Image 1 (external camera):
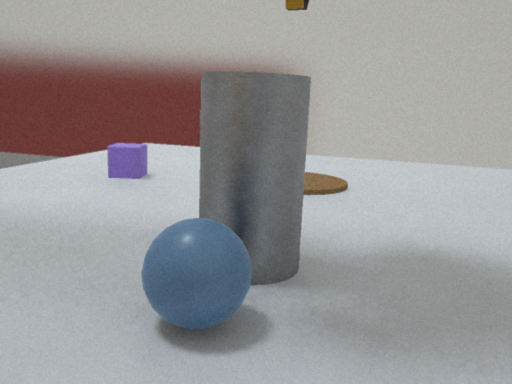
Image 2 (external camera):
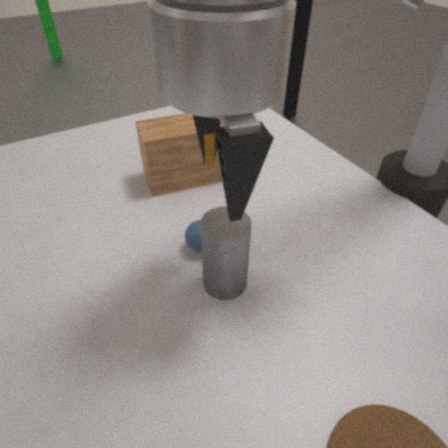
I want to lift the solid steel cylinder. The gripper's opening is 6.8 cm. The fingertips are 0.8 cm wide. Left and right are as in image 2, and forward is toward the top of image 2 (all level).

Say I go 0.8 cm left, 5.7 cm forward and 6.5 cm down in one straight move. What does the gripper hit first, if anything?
The solid steel cylinder
